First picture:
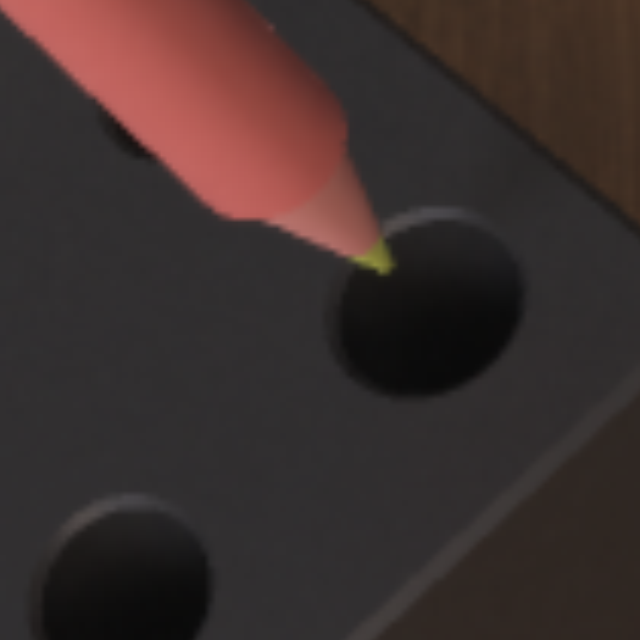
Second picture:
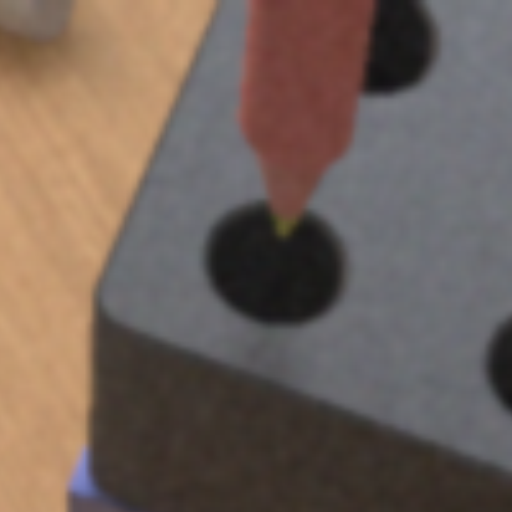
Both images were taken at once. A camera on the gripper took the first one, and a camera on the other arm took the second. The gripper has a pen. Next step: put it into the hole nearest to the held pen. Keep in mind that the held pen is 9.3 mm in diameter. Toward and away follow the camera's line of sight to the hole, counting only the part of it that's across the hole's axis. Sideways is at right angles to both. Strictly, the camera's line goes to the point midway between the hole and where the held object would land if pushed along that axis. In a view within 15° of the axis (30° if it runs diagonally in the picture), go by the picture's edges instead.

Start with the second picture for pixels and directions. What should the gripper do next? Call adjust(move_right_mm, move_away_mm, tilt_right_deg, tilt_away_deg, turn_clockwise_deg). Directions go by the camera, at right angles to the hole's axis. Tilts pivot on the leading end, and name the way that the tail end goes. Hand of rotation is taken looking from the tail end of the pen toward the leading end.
adjust(-0.2, 0.0, 0, 0, 0)
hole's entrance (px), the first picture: (424, 301)
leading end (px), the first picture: (385, 263)
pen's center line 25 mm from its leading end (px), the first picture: (190, 68)
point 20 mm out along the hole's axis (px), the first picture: (275, 154)
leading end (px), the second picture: (283, 230)
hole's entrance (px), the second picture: (277, 263)
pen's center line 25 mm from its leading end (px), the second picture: (305, 51)
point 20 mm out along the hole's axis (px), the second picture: (293, 126)
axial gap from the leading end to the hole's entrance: 0.005 m
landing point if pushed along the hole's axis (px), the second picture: (279, 264)
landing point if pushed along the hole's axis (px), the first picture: (421, 299)
